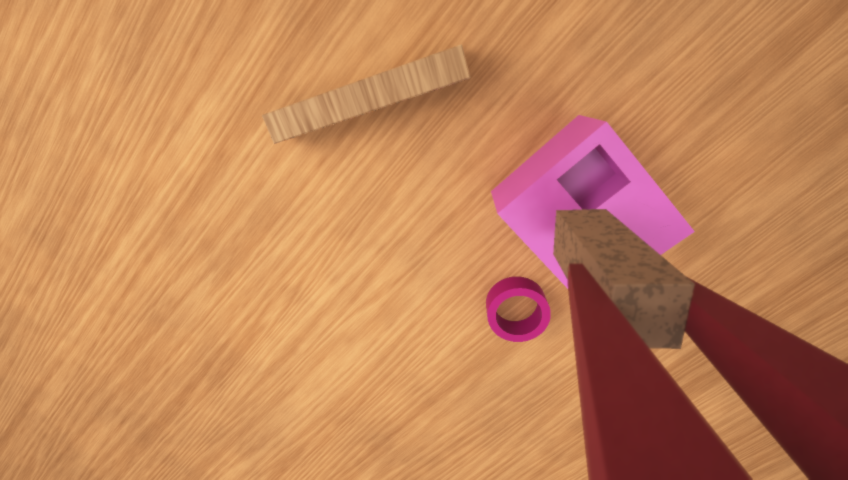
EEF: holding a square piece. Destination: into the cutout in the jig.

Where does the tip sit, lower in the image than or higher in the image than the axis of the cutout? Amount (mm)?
Lower, 18.7 mm

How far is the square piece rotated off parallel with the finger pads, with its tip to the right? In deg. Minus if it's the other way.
0.0
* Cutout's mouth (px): (593, 180)
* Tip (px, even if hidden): (578, 231)
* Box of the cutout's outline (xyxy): [556, 143, 630, 215]
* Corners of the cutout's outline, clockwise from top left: (556, 179), (599, 143), (630, 181), (587, 215)
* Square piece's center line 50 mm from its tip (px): (622, 285)
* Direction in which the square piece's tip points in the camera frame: [0.08, -0.36, 0.93]
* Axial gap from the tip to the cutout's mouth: 16.8 mm
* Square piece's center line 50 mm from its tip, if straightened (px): (622, 285)
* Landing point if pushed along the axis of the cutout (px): (568, 219)
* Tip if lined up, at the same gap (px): (606, 189)
